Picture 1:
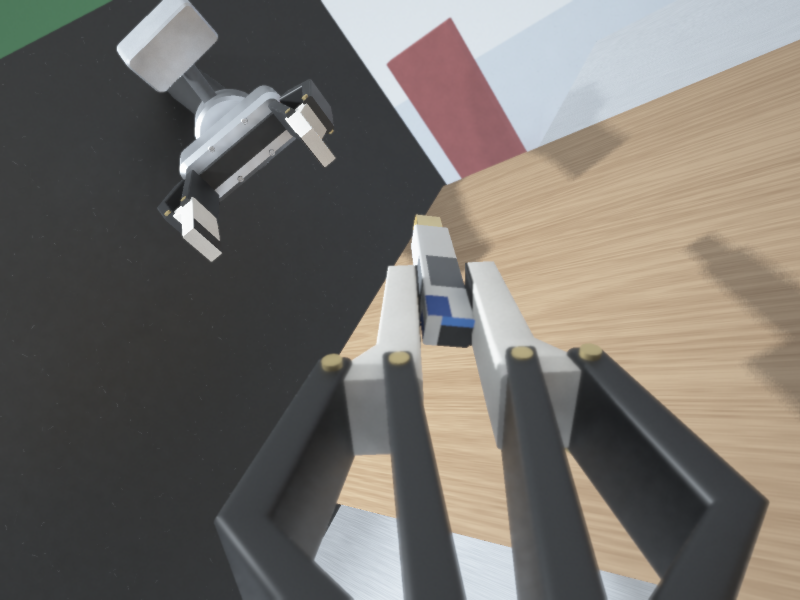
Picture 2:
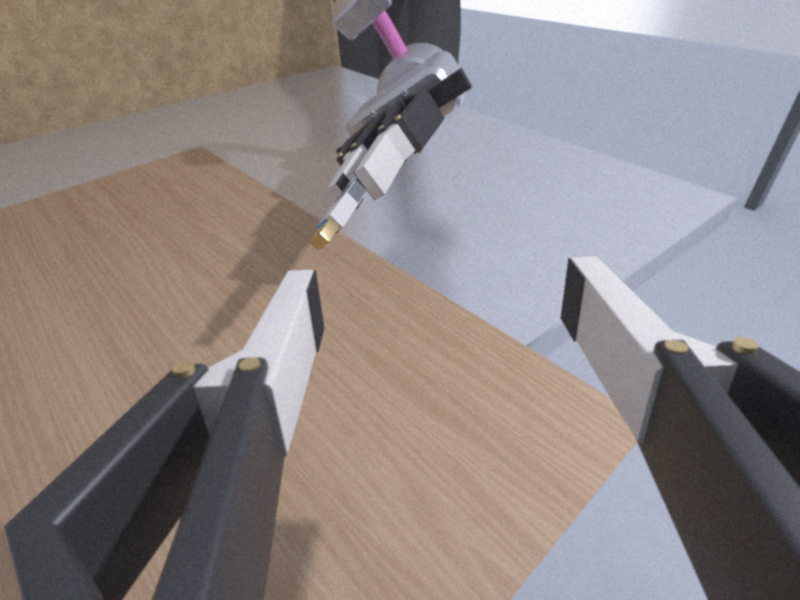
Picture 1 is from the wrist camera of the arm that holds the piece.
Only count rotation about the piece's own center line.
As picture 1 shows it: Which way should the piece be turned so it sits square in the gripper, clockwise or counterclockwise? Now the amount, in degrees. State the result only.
Counterclockwise, 10.0°
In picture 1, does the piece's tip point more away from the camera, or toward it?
Away
